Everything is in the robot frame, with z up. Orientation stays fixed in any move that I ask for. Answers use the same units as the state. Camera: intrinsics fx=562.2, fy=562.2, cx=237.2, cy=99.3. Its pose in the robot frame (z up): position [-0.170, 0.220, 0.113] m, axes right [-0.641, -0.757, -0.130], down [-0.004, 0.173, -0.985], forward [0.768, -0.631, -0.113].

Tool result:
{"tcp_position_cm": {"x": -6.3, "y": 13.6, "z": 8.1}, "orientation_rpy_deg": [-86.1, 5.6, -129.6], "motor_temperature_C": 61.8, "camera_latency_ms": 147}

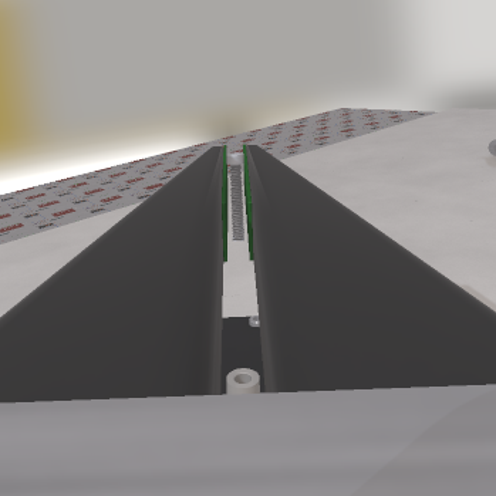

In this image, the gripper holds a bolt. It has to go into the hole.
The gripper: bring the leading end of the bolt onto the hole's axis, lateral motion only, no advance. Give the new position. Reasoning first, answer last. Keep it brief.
Now at {"x": -6.3, "y": 13.6, "z": 8.1}
Move by {"x": -0.2, "y": 0.2, "z": 0.0}
x: -6.3 - 0.2 = -6.5
y: 13.6 + 0.2 = 13.8
z: 8.1 + 0.0 = 8.1
So: {"x": -6.5, "y": 13.8, "z": 8.1}

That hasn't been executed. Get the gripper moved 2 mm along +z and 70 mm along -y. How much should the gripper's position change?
{"x": 0.0, "y": -7.0, "z": 0.2}
